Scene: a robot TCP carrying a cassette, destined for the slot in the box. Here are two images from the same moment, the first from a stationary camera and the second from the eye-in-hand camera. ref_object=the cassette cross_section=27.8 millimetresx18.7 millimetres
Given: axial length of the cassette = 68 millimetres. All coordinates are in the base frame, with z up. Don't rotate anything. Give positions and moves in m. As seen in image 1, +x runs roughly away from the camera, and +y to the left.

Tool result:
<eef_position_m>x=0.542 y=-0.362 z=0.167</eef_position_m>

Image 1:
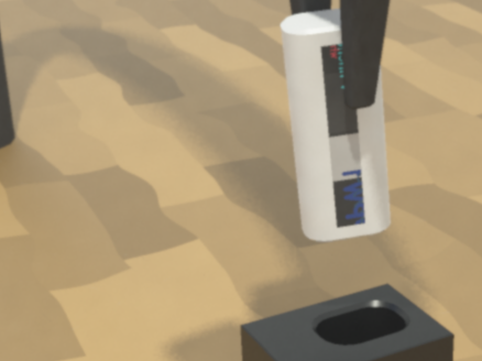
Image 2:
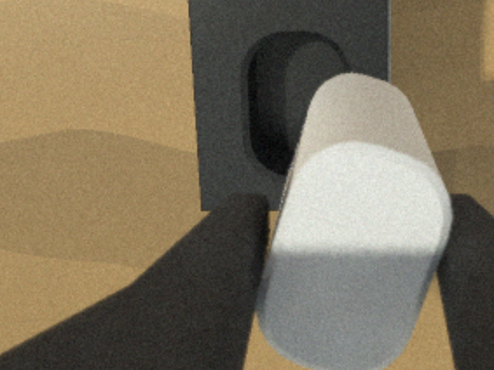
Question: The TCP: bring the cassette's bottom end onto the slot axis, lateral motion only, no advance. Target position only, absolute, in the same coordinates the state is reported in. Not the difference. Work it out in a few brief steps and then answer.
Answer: Now at x=0.542 y=-0.362 z=0.167
Move by x=-0.010 y=-0.006 z=0.000
x: 0.542 - 0.010 = 0.532
y: -0.362 - 0.006 = -0.368
z: 0.167 + 0.000 = 0.167
Final answer: x=0.532 y=-0.368 z=0.167

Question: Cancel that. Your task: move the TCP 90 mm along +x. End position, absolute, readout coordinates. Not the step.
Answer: x=0.632 y=-0.362 z=0.167
